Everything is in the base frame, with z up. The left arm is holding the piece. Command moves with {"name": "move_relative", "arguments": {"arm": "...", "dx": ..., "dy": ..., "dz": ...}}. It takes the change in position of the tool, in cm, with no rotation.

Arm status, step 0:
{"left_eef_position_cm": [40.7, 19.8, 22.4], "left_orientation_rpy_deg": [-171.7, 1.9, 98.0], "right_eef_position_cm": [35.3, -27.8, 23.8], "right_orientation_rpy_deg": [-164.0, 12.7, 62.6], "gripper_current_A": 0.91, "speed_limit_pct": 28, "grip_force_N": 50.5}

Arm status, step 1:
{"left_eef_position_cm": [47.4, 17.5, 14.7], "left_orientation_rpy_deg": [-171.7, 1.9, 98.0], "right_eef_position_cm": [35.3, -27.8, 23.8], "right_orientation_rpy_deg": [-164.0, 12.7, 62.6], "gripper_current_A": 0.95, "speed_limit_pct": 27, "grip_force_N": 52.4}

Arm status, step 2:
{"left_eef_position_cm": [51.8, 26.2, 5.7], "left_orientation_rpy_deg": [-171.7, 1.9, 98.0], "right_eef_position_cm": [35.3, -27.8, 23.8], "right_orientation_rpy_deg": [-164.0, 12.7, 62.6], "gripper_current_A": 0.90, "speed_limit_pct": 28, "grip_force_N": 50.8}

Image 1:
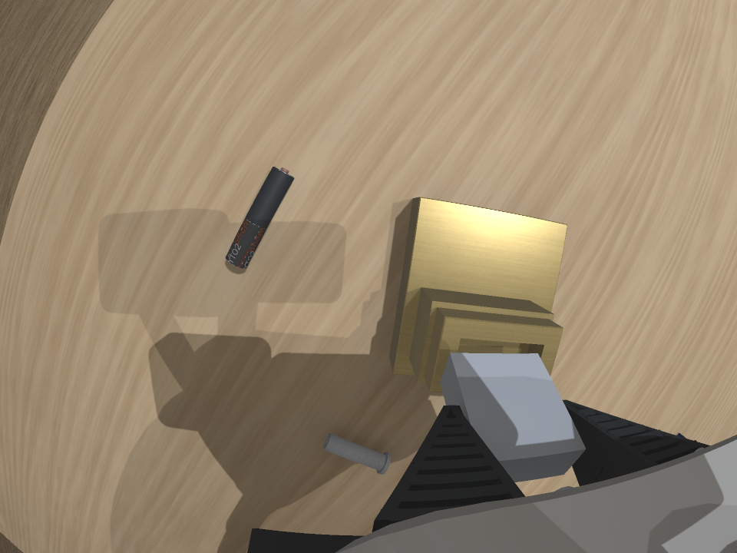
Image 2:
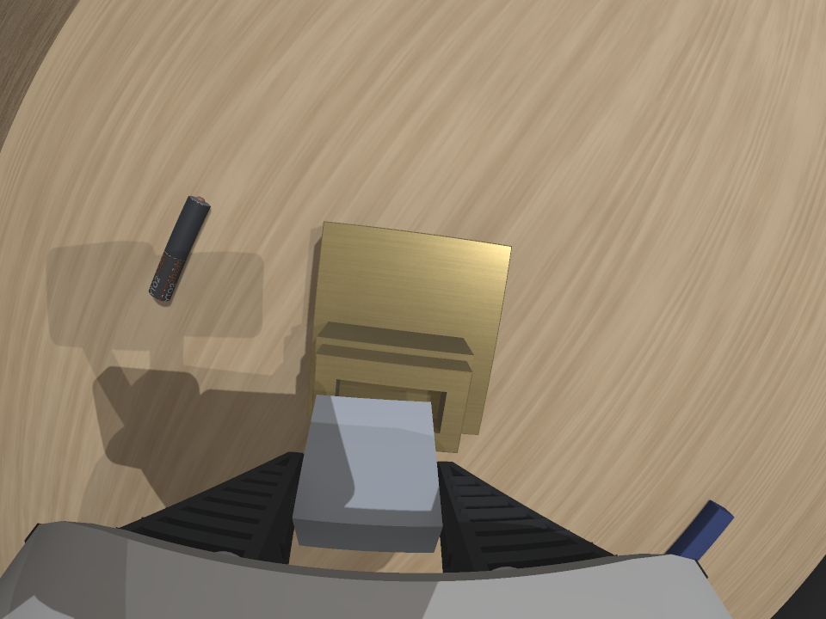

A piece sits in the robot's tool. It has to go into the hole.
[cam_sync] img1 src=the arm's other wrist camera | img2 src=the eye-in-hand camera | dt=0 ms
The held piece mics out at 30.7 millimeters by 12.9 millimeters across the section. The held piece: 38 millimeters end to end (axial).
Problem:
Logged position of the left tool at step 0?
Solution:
[40.7, 19.8, 22.4]

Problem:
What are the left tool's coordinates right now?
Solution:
[51.8, 26.2, 5.7]

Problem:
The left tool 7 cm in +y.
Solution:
{"name": "move_relative", "arguments": {"arm": "left", "dx": 0.0, "dy": 7.0, "dz": 0.0}}
